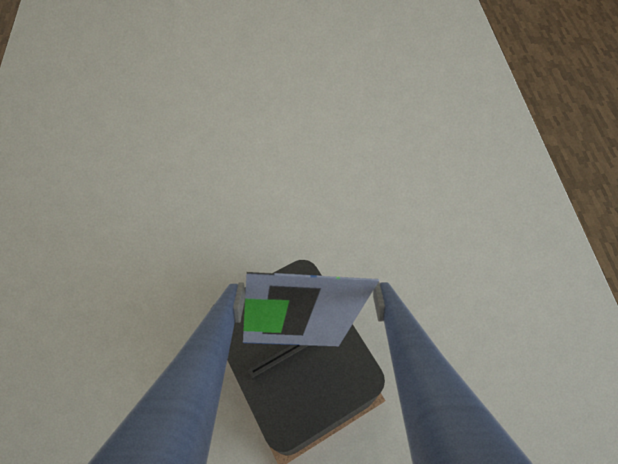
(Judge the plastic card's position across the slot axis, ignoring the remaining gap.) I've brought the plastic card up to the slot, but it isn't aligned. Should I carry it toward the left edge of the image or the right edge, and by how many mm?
The right edge, 1.4 mm
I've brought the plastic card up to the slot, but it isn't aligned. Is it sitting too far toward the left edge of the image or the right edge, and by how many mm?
The left edge, 1.4 mm
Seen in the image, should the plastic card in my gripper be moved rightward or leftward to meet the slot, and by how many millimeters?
Rightward, 1.4 mm
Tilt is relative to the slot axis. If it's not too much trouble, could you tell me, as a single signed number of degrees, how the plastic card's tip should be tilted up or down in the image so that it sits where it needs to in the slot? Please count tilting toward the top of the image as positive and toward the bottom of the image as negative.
+3.7°
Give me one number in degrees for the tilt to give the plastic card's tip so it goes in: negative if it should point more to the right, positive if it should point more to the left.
-8.6°
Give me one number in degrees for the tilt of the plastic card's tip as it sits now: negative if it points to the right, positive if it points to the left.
+8.6°
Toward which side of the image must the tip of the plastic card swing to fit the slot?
Right
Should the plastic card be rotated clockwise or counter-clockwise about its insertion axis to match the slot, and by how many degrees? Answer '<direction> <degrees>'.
counter-clockwise 29.4
